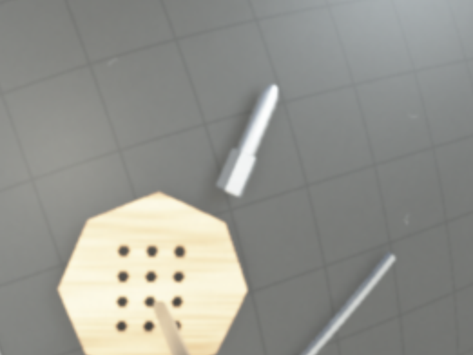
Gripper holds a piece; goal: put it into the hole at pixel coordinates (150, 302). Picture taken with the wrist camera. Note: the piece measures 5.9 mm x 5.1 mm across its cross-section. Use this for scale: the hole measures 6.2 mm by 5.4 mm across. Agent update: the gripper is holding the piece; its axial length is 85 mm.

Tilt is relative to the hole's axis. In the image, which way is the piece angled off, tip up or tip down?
Tip up
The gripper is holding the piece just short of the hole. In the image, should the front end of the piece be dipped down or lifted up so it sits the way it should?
down
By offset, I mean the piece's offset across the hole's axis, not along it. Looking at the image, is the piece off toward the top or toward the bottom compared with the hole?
It's off toward the top of the image.
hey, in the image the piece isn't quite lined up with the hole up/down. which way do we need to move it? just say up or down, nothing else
down
